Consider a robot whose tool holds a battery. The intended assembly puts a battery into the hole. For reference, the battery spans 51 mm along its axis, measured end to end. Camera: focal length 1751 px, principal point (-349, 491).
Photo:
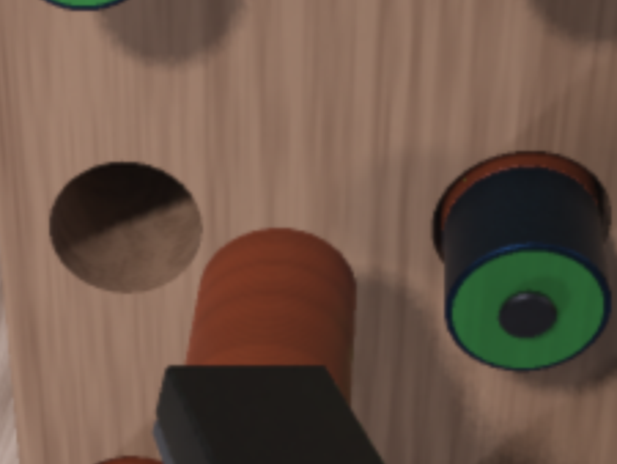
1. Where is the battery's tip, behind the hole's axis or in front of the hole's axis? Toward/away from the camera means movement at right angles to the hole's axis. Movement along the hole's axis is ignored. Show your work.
Tip at (276, 291), hole at (124, 228)
Gap along the axis ≈ 21.7 mm
Pushed straight in, it lands at (289, 183)
Its miss has a component of 66.1 px toward the viewer
Scale that way ≈ 8.31 px/mm
Offset = 66.1 / 8.31 = 8.0 mm
So: in front

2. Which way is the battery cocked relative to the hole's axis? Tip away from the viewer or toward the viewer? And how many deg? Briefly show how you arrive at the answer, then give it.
If it were straight, the battery would be seen about 31° from end-on
It's seen about 31° from end-on
Its back end leans 31 - 31 = 0°
So: 0°

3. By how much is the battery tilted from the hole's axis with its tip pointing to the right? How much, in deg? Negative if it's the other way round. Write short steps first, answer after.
Tip at (276, 291)
10 mm back along its center line: (270, 348)
If it were straight, that would be at (270, 348)
The difference has a component of 0.0 px to the left
At about 11.46 px/mm, that's 0.0 / 11.46 = 0.0 mm
Its back end leans asin(0.0 / 10) = 0° that way
So: 0
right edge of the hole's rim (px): (201, 239)
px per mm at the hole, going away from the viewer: 8.0
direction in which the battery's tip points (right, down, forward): [0.32, -0.60, 0.73]
